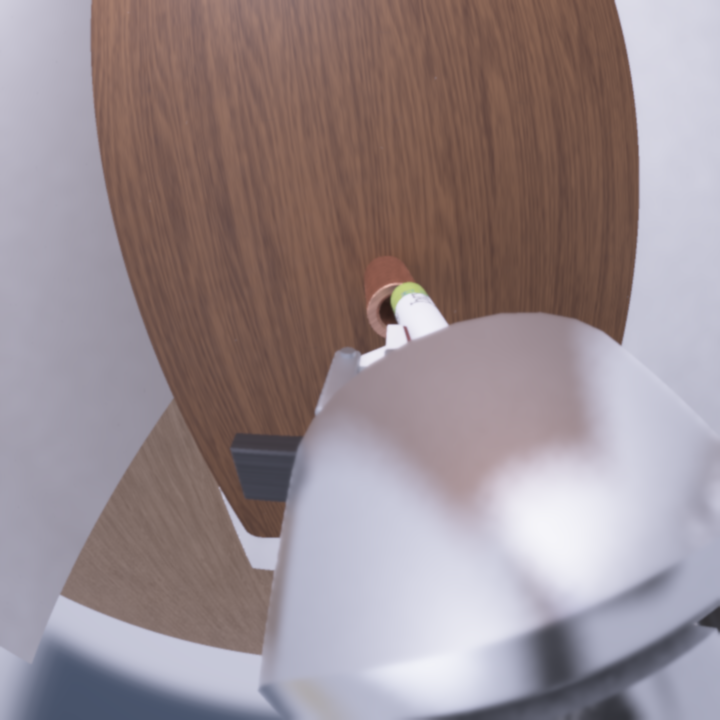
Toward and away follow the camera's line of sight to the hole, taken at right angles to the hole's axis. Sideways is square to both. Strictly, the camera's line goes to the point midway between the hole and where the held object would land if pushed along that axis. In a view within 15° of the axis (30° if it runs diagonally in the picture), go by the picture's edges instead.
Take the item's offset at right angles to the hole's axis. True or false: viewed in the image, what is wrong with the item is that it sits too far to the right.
True
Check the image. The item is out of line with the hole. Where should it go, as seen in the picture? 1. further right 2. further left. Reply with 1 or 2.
2
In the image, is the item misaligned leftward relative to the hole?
No
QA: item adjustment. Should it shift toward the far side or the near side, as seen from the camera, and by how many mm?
Far side, 6.9 mm
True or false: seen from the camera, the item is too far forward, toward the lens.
True
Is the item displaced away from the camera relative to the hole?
No
